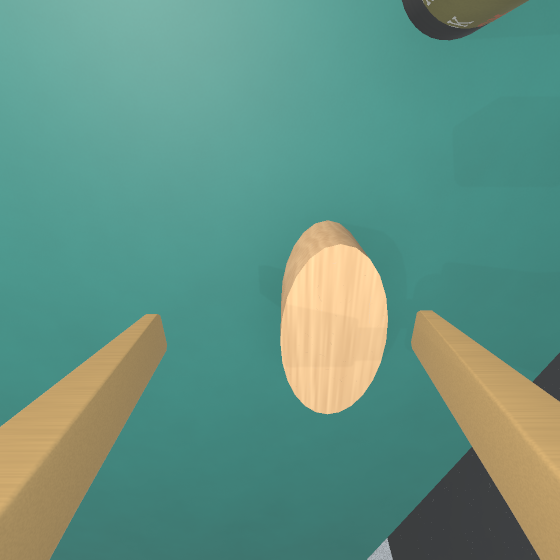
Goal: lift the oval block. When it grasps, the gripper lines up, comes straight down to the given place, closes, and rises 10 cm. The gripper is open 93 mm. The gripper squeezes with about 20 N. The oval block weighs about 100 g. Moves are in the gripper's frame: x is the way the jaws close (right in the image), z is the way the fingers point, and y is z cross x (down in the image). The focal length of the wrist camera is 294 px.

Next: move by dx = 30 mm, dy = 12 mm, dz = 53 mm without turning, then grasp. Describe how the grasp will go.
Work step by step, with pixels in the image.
Open fingertips: (257, 292) and (427, 290)
Their height above the table: 17 mm
Way in: clear.
The fingers overlap it by 25 mm from their tips.
Width at the pads: 51 mm
Once gripped, the pads press on it head-on.
Weight: about 100 g
Center of mass: (327, 318), 15 mm horizontally from the middle of where it's gripped
The pads can hold that.
Answer: It's held firmly, and lifts cleanly.

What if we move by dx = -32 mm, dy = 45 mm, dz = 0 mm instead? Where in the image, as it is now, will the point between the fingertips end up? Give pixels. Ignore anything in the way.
(216, 414)

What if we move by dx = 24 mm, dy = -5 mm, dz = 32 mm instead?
(339, 279)
